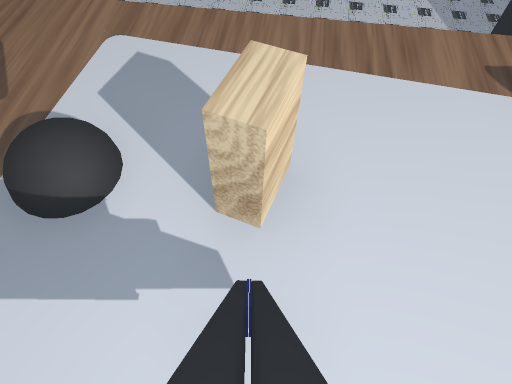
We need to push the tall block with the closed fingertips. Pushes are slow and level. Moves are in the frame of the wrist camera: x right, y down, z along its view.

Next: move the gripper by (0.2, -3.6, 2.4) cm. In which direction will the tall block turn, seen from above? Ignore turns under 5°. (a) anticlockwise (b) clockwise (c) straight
c
